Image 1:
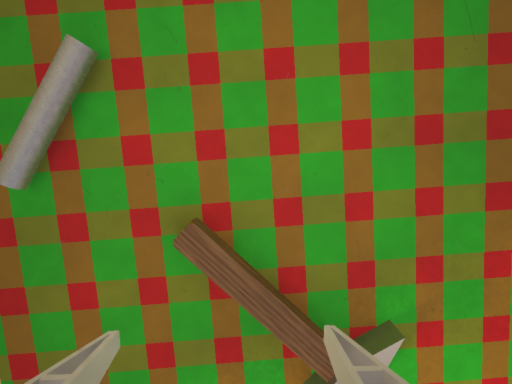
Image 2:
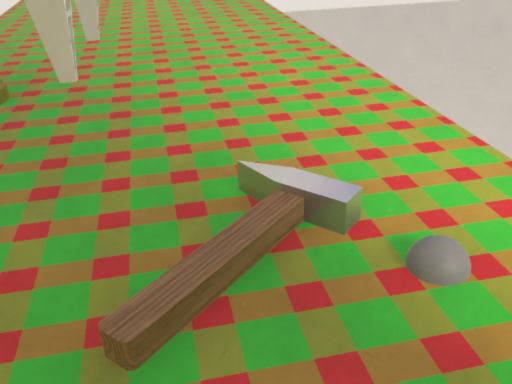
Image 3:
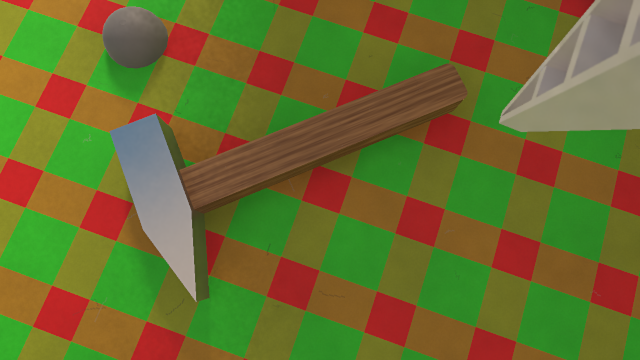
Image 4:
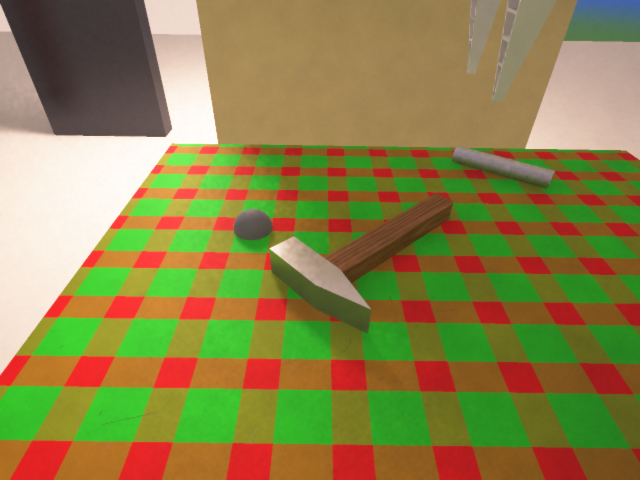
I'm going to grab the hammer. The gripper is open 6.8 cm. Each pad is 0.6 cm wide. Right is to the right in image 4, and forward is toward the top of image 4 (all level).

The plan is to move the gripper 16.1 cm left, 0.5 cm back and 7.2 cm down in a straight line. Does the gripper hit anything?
No.
